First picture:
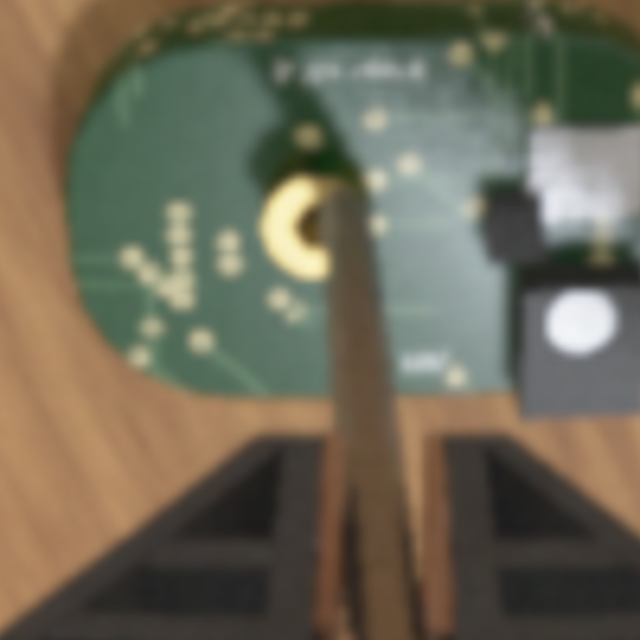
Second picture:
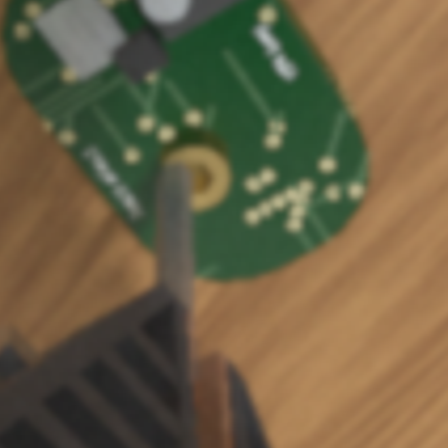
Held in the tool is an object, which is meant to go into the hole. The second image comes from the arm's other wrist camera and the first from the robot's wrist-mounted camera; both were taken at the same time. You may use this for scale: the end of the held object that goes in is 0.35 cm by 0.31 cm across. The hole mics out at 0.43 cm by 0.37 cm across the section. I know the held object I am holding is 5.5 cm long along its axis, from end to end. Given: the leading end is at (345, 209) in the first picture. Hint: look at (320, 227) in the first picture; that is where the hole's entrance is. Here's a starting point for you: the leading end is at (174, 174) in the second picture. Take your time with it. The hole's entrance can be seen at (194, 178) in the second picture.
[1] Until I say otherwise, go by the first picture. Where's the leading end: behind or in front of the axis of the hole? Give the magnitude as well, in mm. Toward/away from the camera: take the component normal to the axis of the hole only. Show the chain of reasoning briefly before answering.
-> The first picture: leading end at (345, 209), hole at (320, 227)
The second picture: leading end at (174, 174), hole at (194, 178)
Let g be the gap along the axis, d the offset away from the first picture's camera, and s the offset to the right in the first picture
s ≈ 1.7 mm
In the first picture it looks -1.2 mm out along the axis: 0.44 g + 0.9 d - 0.02 s = -1.2
In the second picture it looks -0.5 mm out along the axis: 0.46 g - 0.51 d - 0.73 s = -0.5
Solving: g = 0.1 mm, d = -1.4 mm
=> 1.4 mm in front

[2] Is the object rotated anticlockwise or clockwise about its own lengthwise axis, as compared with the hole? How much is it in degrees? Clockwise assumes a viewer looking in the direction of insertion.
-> Unclear from this view: somewhere between 5° clockwise and 25° anticlockwise. I'd look again from closer, or from another side.

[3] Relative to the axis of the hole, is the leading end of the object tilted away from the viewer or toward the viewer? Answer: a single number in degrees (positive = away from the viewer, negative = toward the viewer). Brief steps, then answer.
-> If it were straight, the object would be seen about 25° from end-on
It's seen about 27° from end-on
Its tail end leans 27 - 25 = 2° away from the viewer, so its leading end points toward the viewer
=> -2
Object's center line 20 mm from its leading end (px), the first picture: (361, 368)
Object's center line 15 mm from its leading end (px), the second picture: (174, 245)
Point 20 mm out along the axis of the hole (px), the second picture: (195, 281)
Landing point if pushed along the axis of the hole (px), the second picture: (174, 173)
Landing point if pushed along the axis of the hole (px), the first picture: (345, 208)
